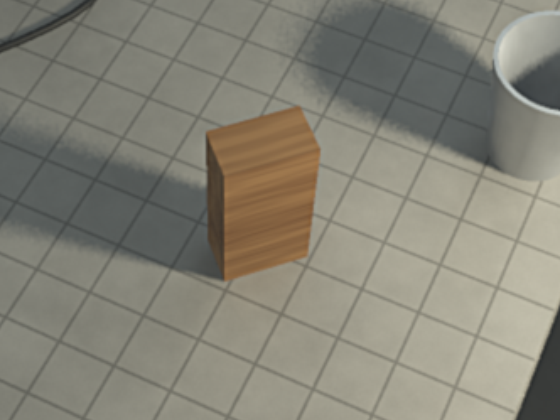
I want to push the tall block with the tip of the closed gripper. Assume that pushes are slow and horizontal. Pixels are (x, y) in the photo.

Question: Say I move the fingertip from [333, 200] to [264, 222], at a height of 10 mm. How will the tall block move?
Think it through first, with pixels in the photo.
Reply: In the photo, it goes mostly left.
The center of mass is at [260, 198]. Projected to the push's height, it's at [257, 240].
The push's line passes above the center of mass.
Pushing left, above the center of mass, turns it counterclockwise.
Answer: It slides, and turns counterclockwise by about 35° (seen from above).
